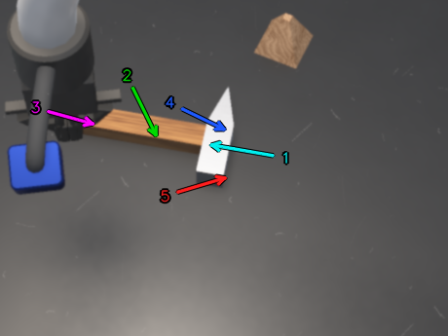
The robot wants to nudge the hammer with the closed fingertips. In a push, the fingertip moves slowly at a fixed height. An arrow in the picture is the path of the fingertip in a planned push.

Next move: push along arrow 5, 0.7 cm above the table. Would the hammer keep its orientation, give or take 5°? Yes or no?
No
